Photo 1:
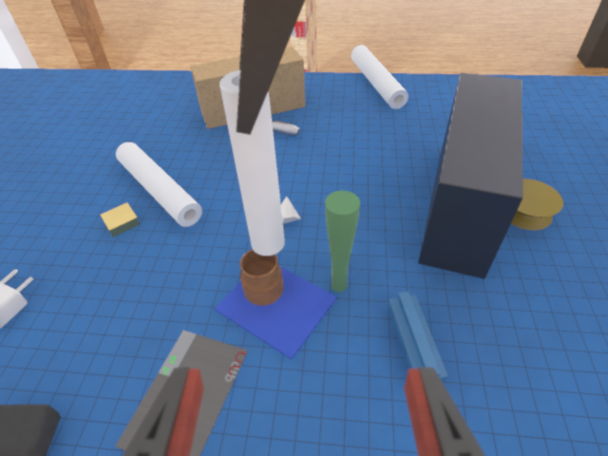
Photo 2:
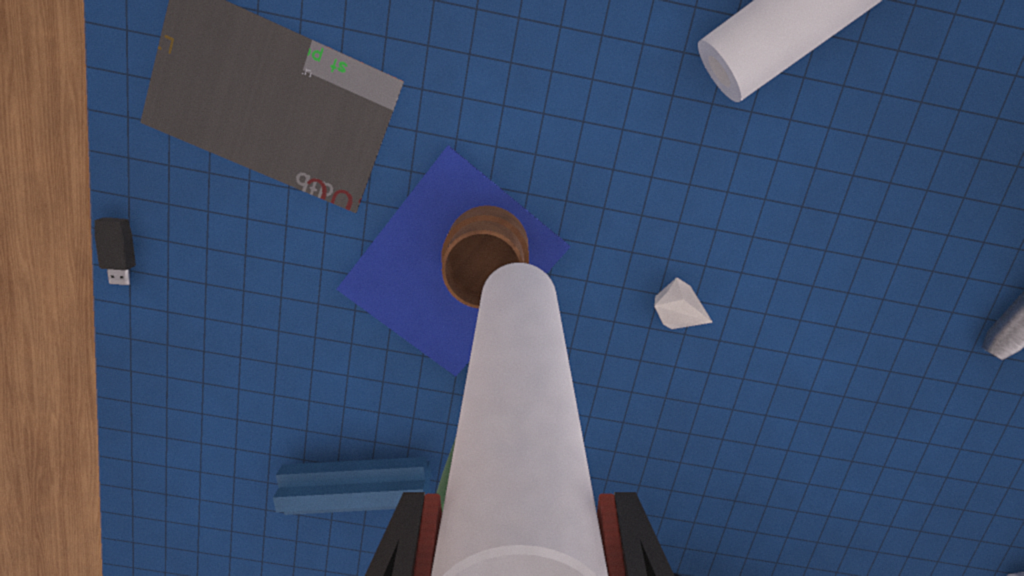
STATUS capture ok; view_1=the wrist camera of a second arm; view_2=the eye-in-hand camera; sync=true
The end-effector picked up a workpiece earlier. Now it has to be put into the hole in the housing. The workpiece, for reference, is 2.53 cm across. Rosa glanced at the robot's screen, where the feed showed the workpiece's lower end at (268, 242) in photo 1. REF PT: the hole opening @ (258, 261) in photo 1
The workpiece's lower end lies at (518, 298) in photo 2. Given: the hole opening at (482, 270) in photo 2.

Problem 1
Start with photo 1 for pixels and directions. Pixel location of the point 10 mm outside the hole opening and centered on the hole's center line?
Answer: (257, 253)
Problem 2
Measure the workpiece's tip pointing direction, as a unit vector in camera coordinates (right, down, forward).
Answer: [0.04, 0.68, 0.73]
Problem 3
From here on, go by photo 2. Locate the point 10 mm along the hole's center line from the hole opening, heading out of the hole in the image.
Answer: (481, 279)
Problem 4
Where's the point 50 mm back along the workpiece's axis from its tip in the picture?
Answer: (519, 361)
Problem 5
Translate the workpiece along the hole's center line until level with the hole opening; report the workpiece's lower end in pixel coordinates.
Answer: (518, 292)
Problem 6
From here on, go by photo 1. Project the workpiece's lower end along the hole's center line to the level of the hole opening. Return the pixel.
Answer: (268, 248)
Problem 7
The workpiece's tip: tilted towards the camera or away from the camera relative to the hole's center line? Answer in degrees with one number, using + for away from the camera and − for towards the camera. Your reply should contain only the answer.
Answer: 0
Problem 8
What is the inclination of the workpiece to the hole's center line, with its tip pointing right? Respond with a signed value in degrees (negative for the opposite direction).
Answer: 0
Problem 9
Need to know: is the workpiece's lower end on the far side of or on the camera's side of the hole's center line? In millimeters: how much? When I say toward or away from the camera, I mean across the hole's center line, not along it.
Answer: Far side, 12 mm
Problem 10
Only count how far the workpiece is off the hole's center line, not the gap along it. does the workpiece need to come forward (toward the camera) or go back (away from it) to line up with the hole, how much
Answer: forward, 12 mm
